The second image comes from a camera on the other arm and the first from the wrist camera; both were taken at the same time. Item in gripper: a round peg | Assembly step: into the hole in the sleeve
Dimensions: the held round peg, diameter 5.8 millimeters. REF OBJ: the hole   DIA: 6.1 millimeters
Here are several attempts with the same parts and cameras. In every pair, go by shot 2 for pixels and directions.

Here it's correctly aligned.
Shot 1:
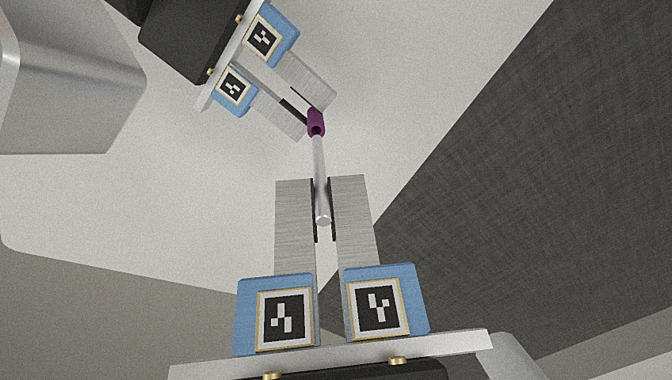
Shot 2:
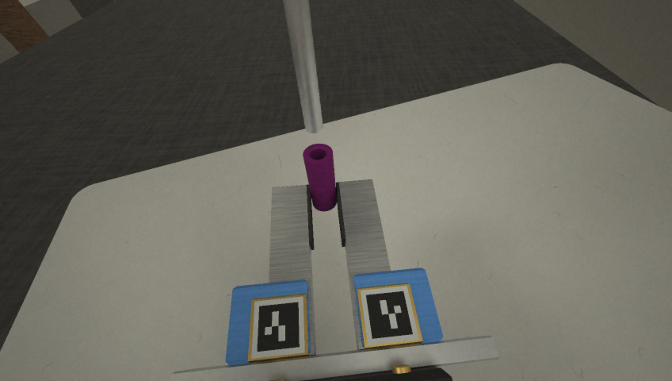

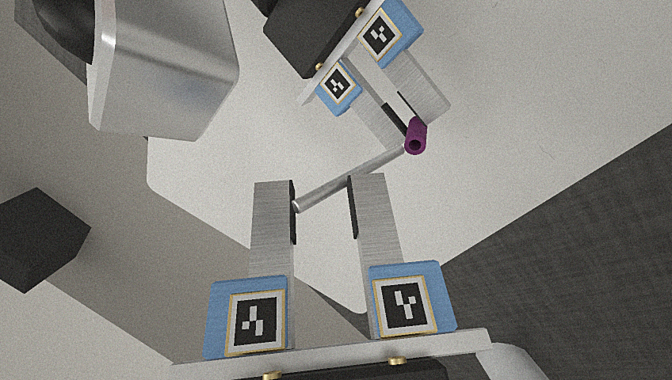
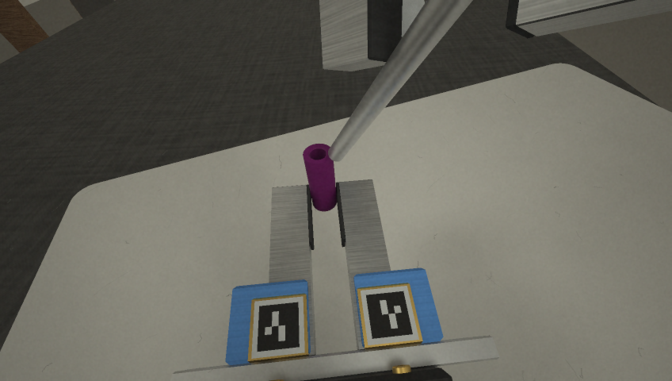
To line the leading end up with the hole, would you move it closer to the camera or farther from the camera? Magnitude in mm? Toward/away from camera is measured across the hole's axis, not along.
3.5 mm farther
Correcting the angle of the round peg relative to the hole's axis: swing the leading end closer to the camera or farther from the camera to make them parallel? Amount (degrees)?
24° closer
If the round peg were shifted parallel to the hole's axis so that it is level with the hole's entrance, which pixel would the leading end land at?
[335, 157]
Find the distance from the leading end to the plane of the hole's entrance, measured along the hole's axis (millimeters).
1.5

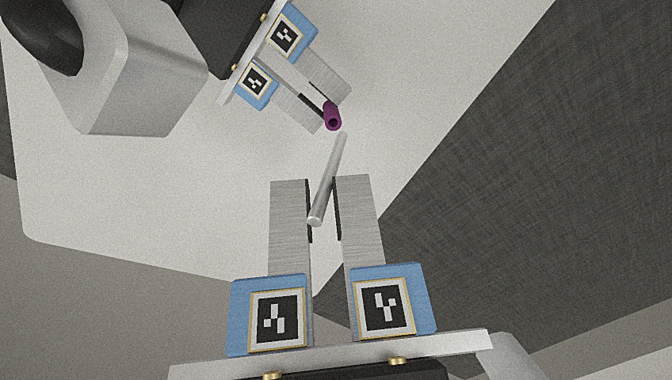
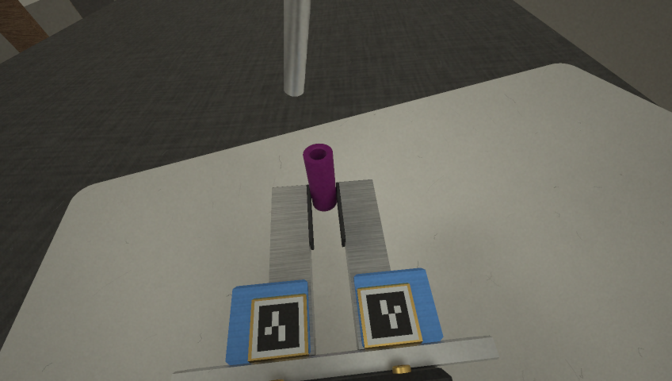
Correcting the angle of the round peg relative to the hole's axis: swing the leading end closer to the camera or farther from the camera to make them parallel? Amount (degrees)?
11° closer
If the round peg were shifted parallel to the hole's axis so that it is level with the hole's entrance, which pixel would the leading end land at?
[305, 153]
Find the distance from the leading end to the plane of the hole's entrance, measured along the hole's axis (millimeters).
24.0

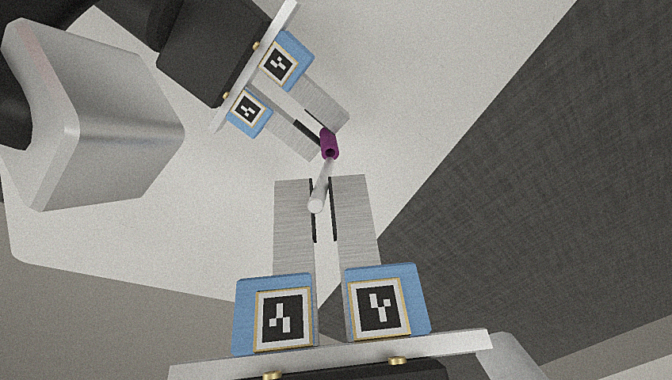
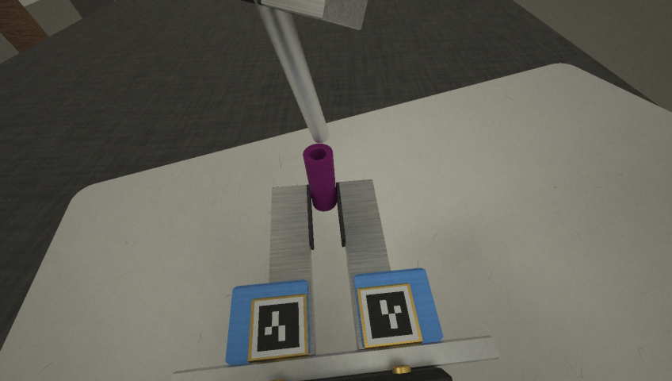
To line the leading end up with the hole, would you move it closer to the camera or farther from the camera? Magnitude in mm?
0.5 mm closer
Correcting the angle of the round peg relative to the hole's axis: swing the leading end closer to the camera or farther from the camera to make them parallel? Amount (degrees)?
18° closer
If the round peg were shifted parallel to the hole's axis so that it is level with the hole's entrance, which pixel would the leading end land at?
[323, 151]
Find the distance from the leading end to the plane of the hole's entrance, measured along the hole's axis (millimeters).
6.6

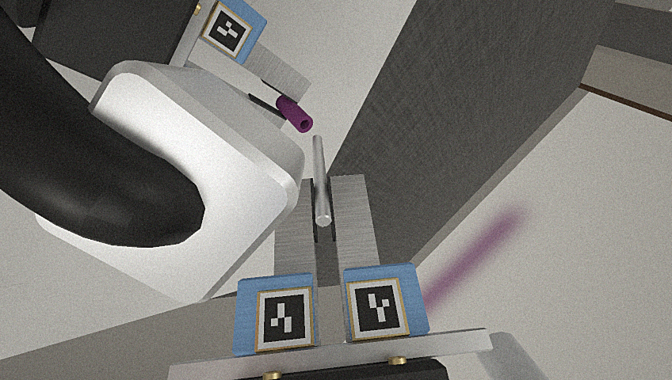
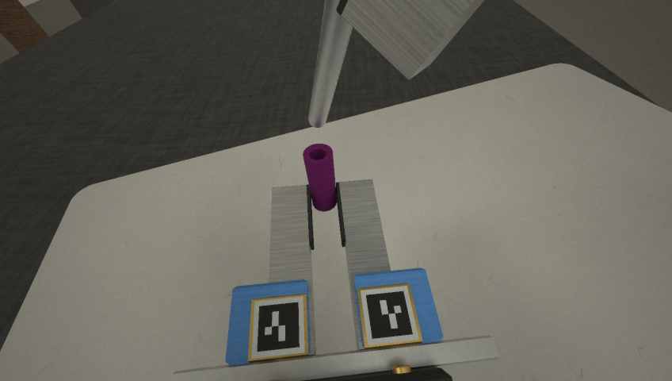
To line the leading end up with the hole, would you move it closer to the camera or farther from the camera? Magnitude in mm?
1.3 mm closer
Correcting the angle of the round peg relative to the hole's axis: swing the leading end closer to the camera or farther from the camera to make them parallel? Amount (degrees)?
30° closer
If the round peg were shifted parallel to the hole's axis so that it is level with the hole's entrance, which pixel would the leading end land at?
[321, 150]
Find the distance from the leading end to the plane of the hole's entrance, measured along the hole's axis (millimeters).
12.8
